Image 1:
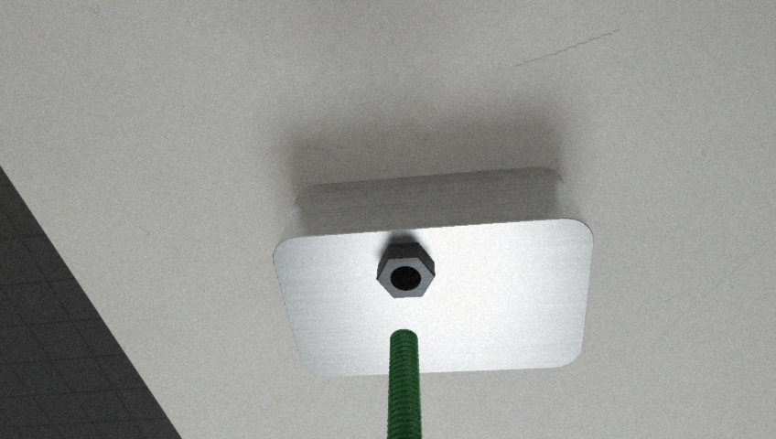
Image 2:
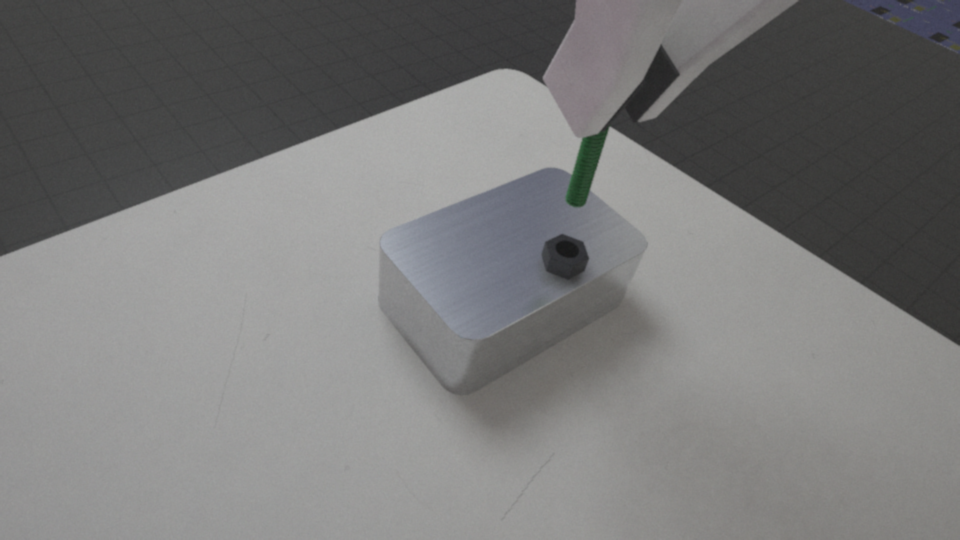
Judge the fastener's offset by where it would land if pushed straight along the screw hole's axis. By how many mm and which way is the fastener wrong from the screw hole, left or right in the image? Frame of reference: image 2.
2.7 mm left
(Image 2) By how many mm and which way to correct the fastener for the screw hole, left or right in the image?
2.7 mm right
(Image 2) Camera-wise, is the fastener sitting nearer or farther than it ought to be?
farther
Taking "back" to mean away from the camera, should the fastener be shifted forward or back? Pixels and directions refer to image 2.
forward
